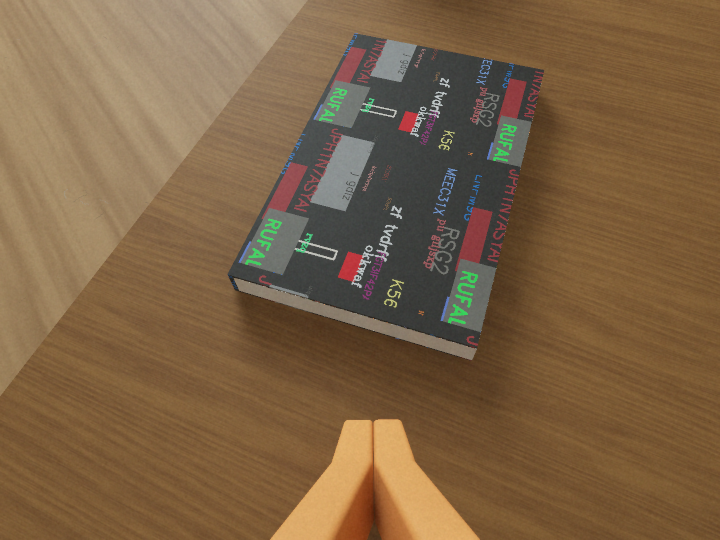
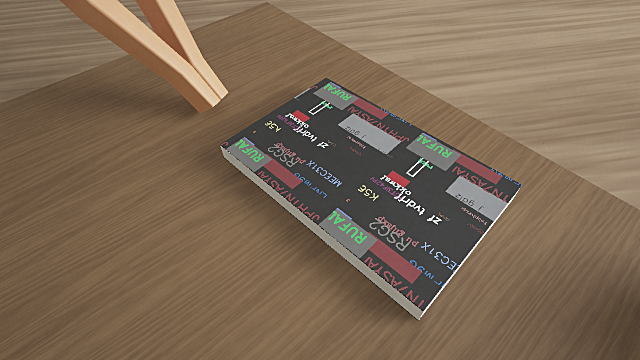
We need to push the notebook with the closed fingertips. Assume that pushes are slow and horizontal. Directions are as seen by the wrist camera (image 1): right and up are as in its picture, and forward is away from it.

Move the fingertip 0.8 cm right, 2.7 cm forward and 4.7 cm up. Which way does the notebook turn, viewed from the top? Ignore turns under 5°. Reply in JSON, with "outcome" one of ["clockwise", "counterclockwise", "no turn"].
{"outcome": "no turn"}

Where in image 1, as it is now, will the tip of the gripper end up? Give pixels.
(393, 288)

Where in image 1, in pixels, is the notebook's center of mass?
(403, 170)

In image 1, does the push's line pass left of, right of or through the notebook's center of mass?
Through it

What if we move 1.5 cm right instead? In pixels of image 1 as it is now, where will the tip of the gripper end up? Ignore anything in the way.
(421, 448)
